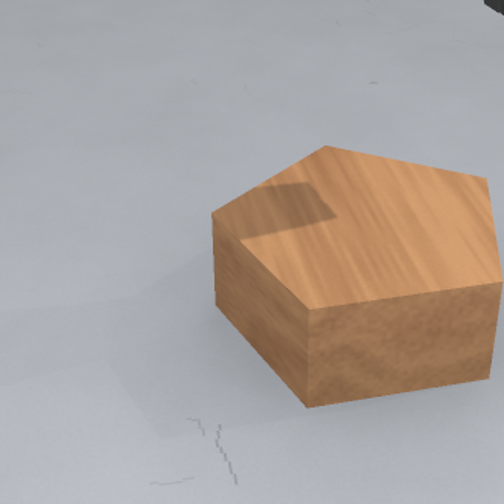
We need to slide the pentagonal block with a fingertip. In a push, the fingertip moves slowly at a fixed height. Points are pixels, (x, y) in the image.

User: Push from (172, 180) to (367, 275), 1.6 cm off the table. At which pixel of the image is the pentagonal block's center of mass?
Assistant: (363, 267)

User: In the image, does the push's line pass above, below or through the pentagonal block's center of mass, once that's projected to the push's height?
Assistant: Below it

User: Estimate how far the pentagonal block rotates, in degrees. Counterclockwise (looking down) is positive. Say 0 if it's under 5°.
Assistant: 20
